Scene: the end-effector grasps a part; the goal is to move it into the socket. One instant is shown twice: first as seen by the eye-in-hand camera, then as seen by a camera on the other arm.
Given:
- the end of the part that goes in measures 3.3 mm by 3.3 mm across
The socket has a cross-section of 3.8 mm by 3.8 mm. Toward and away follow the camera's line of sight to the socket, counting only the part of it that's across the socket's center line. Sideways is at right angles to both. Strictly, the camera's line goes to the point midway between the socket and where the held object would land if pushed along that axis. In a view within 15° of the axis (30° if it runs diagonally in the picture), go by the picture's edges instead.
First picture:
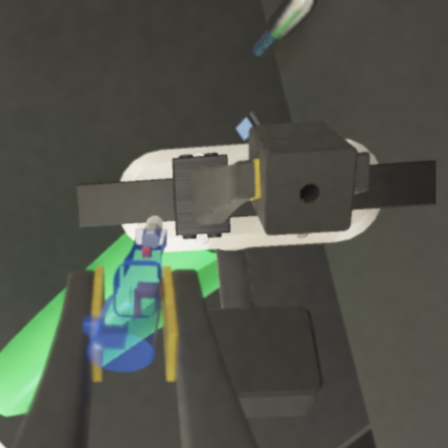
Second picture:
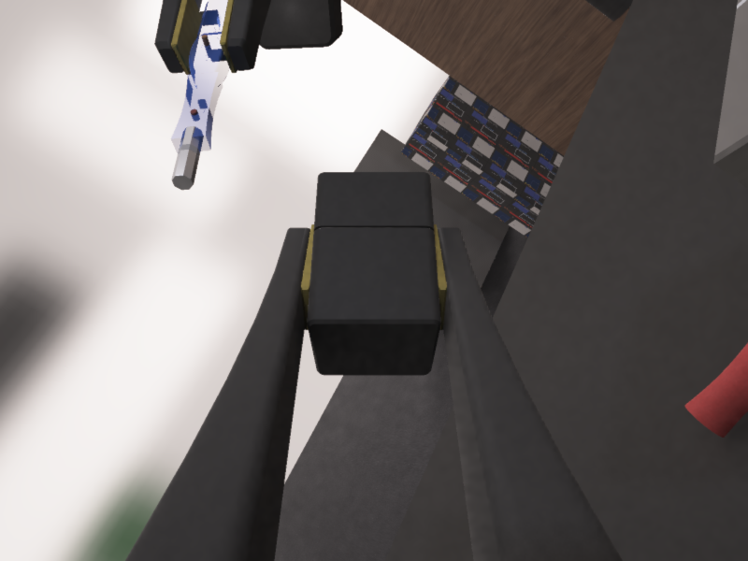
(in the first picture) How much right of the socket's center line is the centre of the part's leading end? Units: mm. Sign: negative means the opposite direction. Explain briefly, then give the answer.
Tip at (154, 223), socket at (310, 193)
Gap along the axis ≈ 2.2 mm
Pushed straight in, it lands at (154, 220)
Its miss has a component of 155.3 px left
Scale that way ≈ 5.01 px/mm
Offset = 155.3 / 5.01 = 31.0 mm
Answer: -31.0
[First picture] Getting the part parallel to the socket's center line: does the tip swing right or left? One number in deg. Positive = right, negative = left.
-2
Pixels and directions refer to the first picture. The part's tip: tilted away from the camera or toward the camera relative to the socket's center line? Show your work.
Tip at (154, 223)
50 mm back along its center line: (129, 319)
If it were straight, that would be at (154, 352)
The difference has a component of 38.4 px toward the camera
At about 6.76 px/mm, that's 38.4 / 6.76 = 5.7 mm
Its tail end leans asin(5.7 / 50) = 7° that way, so its tip points away from the camera
Answer: away
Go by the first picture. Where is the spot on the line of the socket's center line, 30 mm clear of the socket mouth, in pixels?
(352, 250)
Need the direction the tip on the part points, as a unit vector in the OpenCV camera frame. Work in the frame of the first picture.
[0.12, -0.37, 0.92]
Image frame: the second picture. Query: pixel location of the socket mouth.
(374, 207)
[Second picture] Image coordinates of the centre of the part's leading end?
(182, 182)
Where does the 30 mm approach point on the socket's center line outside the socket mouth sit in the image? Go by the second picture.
(374, 89)
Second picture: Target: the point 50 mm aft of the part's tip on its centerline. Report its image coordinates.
(217, 29)
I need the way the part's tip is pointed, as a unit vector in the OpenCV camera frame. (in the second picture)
[0.06, 0.78, -0.62]
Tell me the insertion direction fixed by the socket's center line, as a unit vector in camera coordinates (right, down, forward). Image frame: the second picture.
[0.00, 0.84, -0.54]
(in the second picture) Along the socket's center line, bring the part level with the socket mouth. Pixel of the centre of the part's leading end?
(180, 192)
